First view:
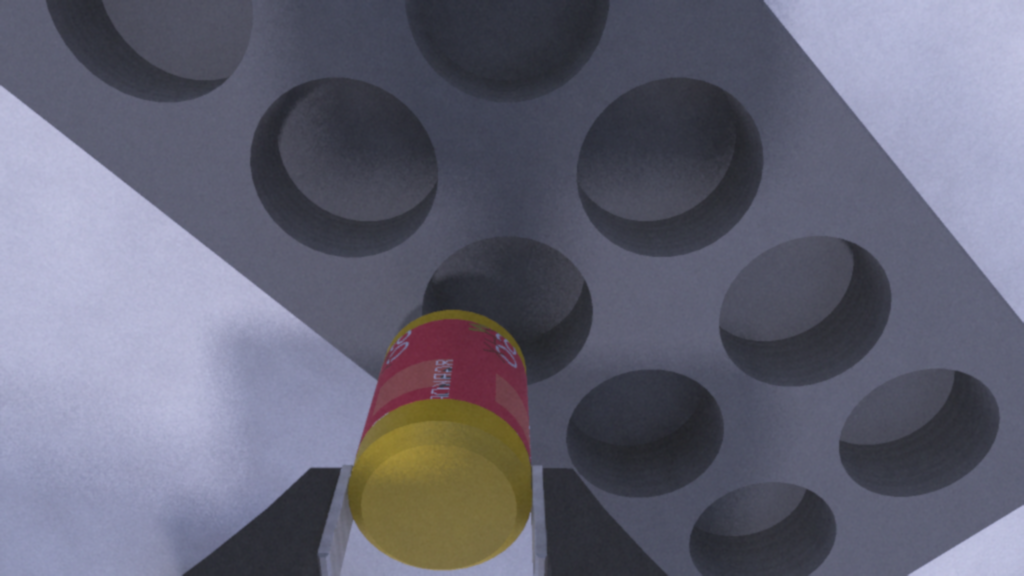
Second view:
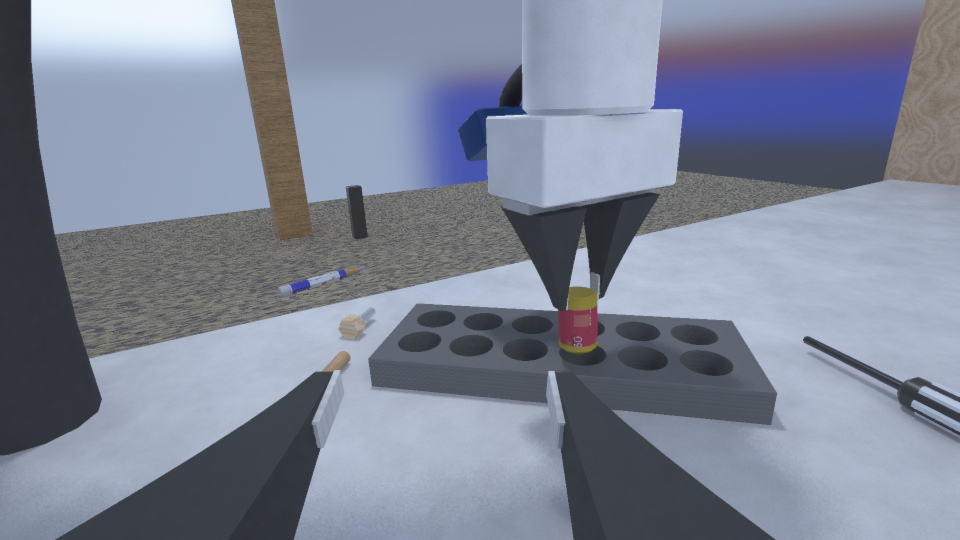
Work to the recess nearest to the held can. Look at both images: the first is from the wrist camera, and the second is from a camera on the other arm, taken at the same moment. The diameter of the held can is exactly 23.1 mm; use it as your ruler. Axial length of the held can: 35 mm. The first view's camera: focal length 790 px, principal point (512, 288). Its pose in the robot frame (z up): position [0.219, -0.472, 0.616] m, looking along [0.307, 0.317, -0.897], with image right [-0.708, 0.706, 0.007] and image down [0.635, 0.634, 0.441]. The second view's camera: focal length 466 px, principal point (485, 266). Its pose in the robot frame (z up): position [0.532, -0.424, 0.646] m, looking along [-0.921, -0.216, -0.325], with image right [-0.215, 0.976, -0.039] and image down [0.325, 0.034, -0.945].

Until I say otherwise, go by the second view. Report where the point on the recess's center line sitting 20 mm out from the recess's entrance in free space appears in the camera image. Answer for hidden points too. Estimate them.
(583, 324)
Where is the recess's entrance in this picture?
(582, 353)
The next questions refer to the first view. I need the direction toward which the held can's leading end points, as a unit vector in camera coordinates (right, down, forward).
[-0.01, -0.40, 0.92]
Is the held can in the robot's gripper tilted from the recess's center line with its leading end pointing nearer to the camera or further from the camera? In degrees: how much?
Further, 2.8 deg
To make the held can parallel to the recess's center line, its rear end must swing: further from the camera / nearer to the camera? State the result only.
Further
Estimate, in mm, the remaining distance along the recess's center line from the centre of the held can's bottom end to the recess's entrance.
9.9 mm
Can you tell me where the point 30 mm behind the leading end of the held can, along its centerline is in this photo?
(442, 482)
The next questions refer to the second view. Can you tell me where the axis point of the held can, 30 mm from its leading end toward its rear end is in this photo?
(577, 300)
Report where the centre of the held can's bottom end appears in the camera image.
(577, 346)
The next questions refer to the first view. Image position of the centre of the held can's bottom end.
(455, 368)
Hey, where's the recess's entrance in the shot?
(507, 315)
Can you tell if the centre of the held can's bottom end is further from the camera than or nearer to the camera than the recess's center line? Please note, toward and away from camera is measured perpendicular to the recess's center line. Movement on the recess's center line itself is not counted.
Further
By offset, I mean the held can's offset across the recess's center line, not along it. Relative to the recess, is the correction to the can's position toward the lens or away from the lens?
Toward the lens
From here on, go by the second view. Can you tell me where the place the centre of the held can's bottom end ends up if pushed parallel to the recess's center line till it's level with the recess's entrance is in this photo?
(577, 360)
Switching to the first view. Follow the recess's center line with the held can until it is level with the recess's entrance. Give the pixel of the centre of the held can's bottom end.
(458, 338)
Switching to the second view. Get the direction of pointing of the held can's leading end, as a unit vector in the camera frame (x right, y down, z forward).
[0.06, 0.96, 0.29]
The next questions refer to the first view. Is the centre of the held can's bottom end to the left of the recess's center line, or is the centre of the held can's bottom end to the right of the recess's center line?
Left
